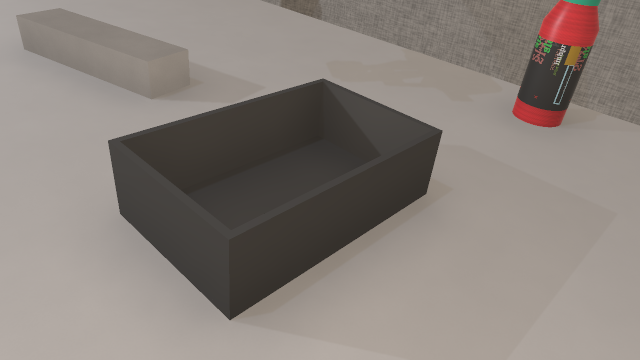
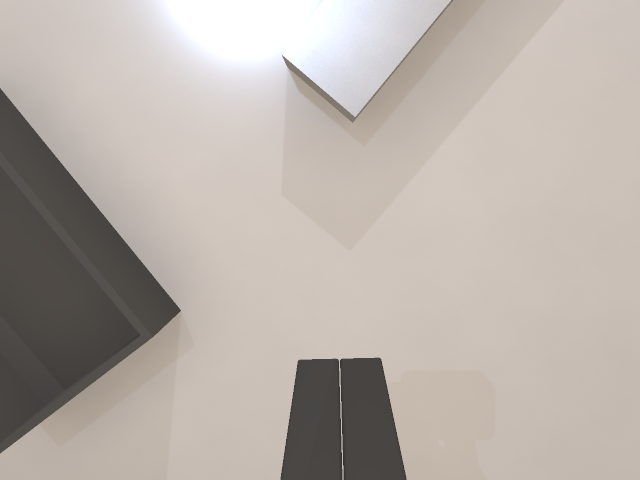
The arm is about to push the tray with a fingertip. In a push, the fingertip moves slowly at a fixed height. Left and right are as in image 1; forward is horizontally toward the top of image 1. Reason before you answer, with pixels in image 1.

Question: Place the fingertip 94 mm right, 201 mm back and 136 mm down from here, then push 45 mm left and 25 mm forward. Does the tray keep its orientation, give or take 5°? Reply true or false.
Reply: Center of mass: [287, 180]
Path: [427, 193] to [331, 159]
The line of the push goes through the center of mass.
That leaves almost no lever to turn it.
Answer: true
